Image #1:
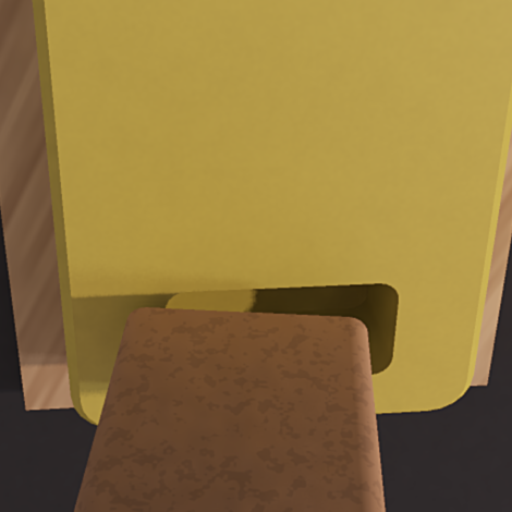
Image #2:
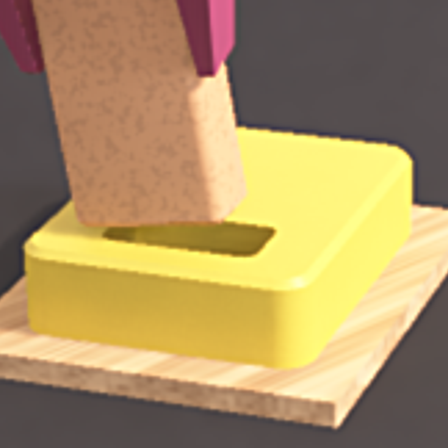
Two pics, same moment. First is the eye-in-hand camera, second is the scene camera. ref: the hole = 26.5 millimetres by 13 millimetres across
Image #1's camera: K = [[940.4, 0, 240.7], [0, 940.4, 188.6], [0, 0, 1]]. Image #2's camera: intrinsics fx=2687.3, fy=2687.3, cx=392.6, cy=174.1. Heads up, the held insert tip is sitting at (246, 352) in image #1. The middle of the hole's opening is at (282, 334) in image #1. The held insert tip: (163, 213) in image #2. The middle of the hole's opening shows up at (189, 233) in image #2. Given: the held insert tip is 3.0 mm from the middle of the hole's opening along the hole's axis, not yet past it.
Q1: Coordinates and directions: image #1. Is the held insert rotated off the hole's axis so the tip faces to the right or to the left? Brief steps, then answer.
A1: Tip at (246, 352)
20 mm back along its center line: (234, 488)
If it were straight, that would be at (267, 485)
The difference has a component of 32.3 px to the left
At about 10.8 px/mm, that's 32.3 / 10.8 = 3.0 mm
Its rear end leans asin(3.0 / 20) = 9° that way, so its tip points to the right
So: Right

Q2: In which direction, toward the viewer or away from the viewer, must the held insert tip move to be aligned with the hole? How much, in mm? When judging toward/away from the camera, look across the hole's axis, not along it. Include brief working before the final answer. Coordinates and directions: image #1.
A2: Image #1: tip at (246, 352), hole at (282, 334)
Image #2: tip at (163, 213), hole at (189, 233)
Let g be the gap along the axis, d the offset away from image #1's camera, and s the offset to the right in image #1
s ≈ -4.4 mm
In image #1 it looks 1.1 mm out along the axis: 0.6 g + 0.8 d + 0.03 s = 1.1
In image #2 it looks 3.4 mm out along the axis: 0.92 g - 0.39 d - 0.09 s = 3.4
Solving: g = 3.0 mm, d = -0.7 mm
So: Away, 0.7 mm
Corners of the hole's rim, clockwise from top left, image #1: (164, 292), (400, 282), (391, 373), (168, 385)
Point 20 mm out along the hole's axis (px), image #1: (309, 459)
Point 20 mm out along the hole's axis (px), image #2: (186, 116)
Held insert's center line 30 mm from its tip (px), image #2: (129, 36)
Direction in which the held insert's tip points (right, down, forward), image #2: [0.15, 0.92, 0.35]
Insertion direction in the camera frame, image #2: [0.00, 0.92, 0.38]
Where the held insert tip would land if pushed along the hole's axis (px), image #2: (164, 229)
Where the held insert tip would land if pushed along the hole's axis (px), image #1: (243, 336)

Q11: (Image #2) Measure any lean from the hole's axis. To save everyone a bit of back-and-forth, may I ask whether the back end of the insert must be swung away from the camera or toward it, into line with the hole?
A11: Toward

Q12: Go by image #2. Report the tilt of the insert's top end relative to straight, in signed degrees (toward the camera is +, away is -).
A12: -3°
